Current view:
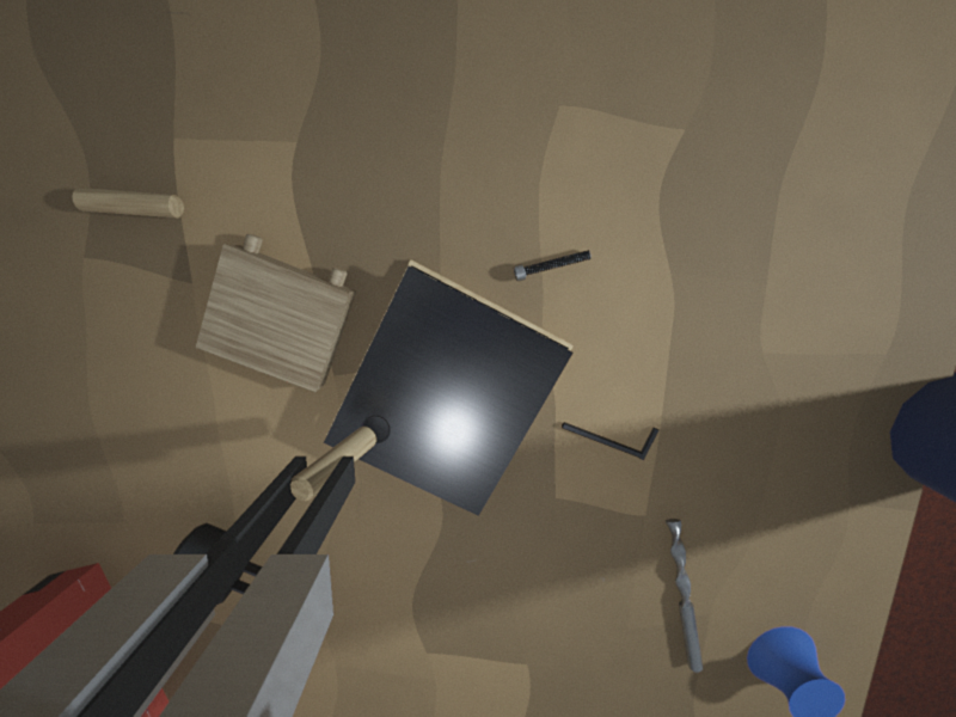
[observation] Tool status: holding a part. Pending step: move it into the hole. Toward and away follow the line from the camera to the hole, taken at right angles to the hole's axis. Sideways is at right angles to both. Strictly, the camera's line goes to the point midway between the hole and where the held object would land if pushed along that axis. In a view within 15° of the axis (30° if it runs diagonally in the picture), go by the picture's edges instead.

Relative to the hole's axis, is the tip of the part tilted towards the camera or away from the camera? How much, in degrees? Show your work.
Tip at (367, 436)
30 mm back along its center line: (323, 470)
If it were straight, that would be at (348, 466)
The difference has a component of 18.2 px away from the camera
At about 2.41 px/mm, that's 18.2 / 2.41 = 7.6 mm
Its rear end leans asin(7.6 / 30) = 15° that way, so its tip points towards the camera
Answer: 15° towards
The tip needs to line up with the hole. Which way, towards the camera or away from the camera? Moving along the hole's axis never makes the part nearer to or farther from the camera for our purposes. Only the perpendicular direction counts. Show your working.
Tip at (367, 436), hole at (375, 429)
Gap along the axis ≈ 13.7 mm
Pushed straight in, it lands at (374, 424)
Its miss has a component of 3.4 px towards the camera
Scale that way ≈ 1.99 px/mm
Offset = 3.4 / 1.99 = 1.7 mm
Answer: Away
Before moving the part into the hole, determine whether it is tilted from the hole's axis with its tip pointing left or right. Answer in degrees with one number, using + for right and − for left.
+14
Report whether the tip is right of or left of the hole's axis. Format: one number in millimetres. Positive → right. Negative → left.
-1.7
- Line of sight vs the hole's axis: 25°
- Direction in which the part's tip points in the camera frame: [0.34, -0.29, 0.90]
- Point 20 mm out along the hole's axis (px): (365, 446)
